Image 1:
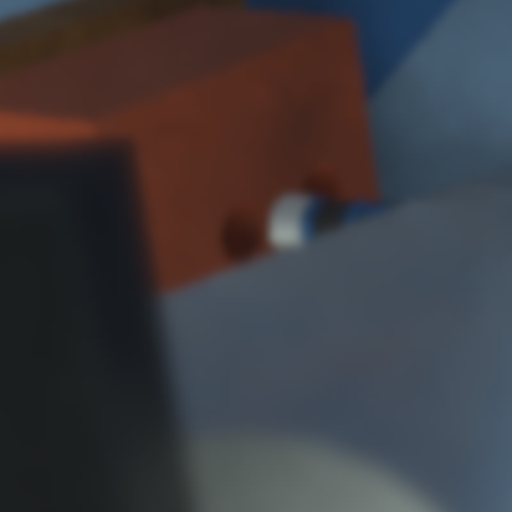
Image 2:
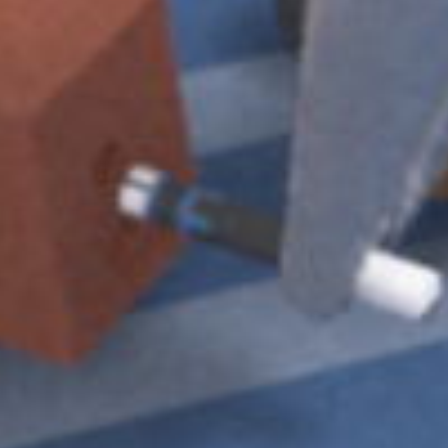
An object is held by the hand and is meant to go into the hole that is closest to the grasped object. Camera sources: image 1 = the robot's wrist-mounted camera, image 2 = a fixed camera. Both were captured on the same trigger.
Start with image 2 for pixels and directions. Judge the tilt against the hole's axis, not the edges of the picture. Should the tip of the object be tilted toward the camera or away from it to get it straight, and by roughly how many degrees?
Away from the camera, 4°
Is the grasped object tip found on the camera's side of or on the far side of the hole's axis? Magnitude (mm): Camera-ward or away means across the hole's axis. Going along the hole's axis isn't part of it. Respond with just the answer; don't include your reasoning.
far side, 2.5 mm
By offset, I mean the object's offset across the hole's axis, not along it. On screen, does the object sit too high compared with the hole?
No
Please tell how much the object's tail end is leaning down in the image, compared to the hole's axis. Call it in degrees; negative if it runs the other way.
4
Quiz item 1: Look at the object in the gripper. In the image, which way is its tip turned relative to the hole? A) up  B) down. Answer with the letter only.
A
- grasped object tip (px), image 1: (287, 223)
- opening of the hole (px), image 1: (241, 234)
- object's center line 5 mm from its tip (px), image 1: (329, 226)
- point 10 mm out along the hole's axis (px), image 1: (321, 244)
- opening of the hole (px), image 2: (108, 164)
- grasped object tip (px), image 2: (133, 189)
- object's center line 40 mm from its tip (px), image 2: (410, 290)
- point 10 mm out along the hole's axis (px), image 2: (174, 182)
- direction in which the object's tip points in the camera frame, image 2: [-0.89, -0.23, 0.40]
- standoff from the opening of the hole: 3.2 mm
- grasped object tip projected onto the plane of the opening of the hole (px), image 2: (113, 184)
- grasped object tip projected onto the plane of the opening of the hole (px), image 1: (262, 220)
